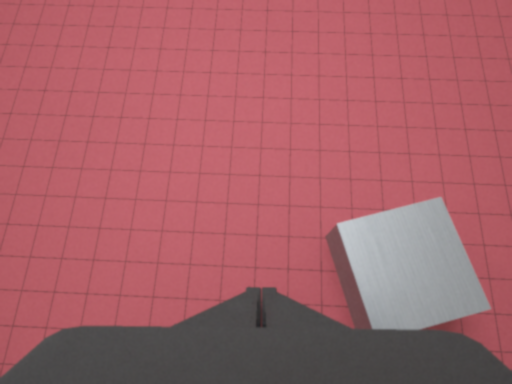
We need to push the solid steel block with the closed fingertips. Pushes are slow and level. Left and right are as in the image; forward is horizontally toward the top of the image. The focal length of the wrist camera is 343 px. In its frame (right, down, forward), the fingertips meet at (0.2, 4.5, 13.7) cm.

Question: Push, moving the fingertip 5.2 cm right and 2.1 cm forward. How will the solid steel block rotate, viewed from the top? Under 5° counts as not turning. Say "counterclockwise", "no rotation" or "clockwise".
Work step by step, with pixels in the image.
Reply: The push goes from (261, 305) to (386, 251).
In the image, it goes mostly right.
The center of mass is at (397, 268).
The push's line passes above the center of mass.
Pushing right, above the center of mass, turns it clockwise.
Answer: clockwise
